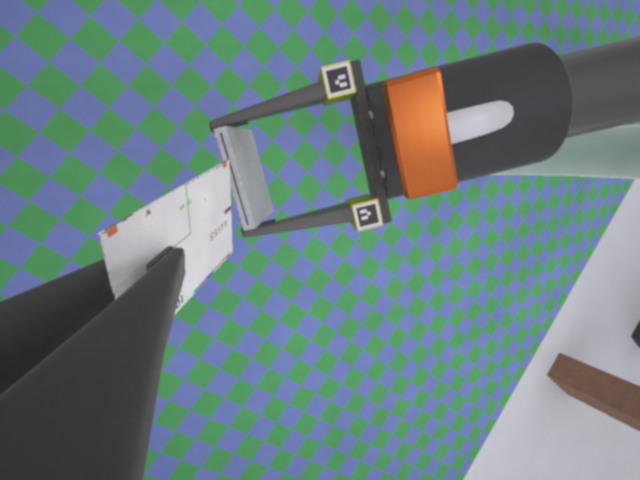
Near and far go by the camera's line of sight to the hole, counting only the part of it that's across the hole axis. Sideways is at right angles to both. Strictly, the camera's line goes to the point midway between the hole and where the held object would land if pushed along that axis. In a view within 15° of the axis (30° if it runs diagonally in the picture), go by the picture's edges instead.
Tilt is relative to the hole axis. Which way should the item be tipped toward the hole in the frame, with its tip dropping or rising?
dropping
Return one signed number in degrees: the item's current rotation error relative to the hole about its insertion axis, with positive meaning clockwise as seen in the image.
21
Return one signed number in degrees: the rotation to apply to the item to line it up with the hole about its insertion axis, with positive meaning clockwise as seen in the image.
-21
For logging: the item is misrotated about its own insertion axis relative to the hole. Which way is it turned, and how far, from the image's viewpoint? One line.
clockwise 21 degrees
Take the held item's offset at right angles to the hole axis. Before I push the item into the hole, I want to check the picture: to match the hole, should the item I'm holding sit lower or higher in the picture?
higher
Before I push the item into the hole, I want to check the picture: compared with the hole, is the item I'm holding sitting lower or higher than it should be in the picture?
lower
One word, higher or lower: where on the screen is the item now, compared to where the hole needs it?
lower
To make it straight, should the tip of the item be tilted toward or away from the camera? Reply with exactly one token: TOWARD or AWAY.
AWAY
